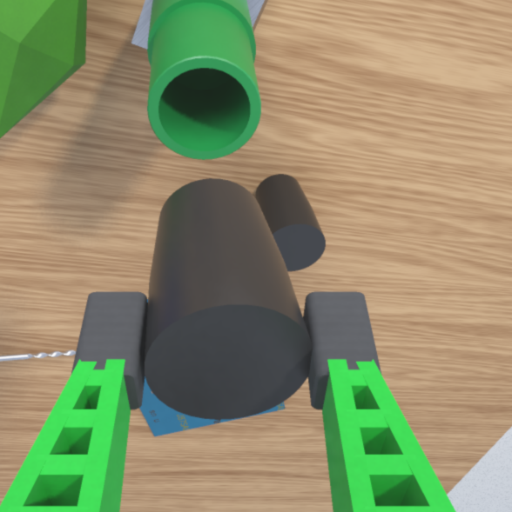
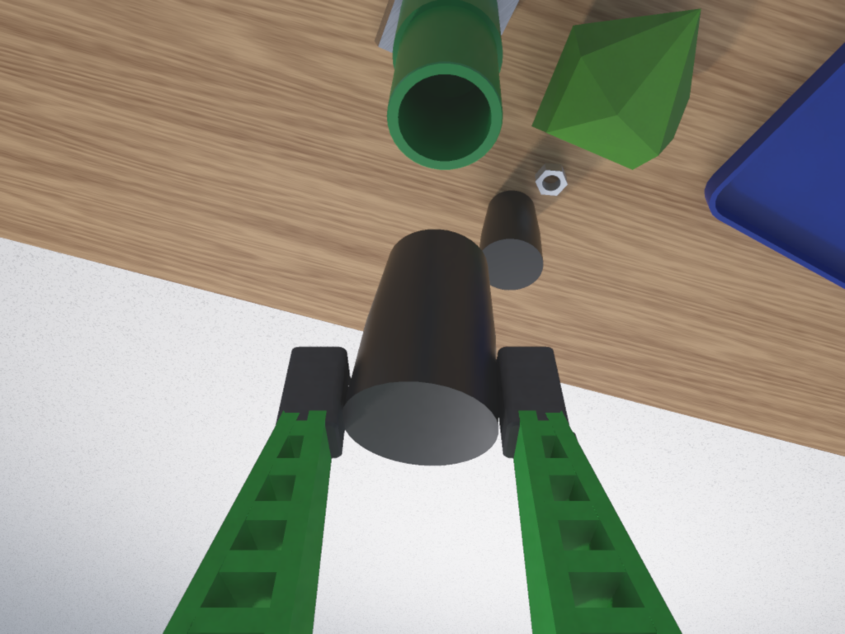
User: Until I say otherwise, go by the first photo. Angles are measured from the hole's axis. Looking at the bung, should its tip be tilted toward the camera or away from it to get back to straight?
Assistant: toward
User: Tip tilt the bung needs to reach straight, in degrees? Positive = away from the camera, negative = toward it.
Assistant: -2.3°
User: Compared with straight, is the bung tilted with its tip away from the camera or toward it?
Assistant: It's tilted with its tip away from the camera.
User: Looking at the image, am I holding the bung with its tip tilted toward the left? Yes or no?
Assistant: Yes
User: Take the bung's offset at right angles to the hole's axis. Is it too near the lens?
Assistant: Yes
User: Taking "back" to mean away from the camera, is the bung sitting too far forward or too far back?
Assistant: too far forward
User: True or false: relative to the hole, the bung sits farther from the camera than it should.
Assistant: False
